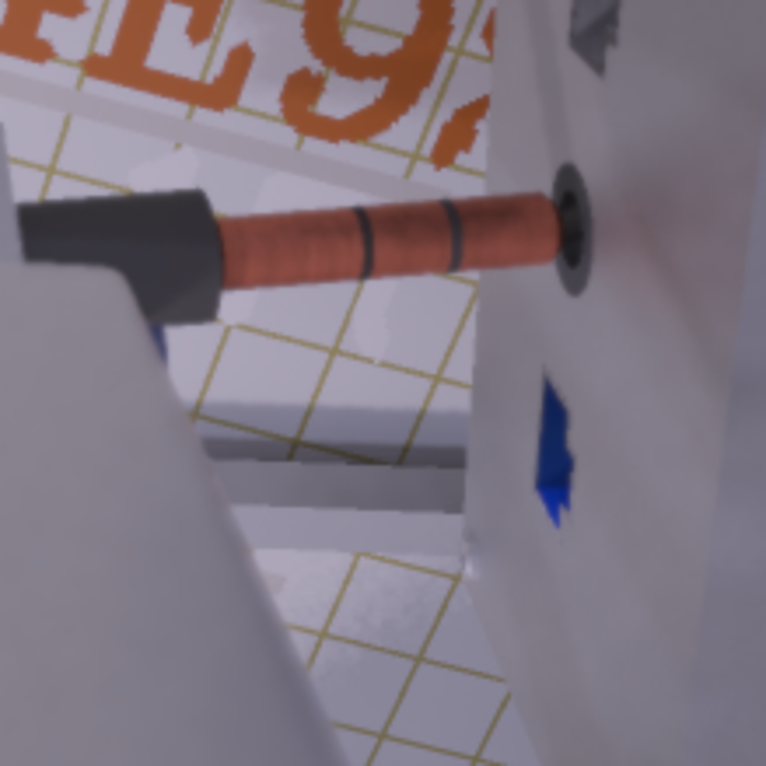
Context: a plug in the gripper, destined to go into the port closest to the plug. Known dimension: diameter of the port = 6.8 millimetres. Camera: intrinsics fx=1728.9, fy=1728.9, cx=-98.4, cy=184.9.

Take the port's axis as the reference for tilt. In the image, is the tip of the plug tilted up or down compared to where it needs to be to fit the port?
up
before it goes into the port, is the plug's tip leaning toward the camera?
no
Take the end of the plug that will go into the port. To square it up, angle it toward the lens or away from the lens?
Toward the lens
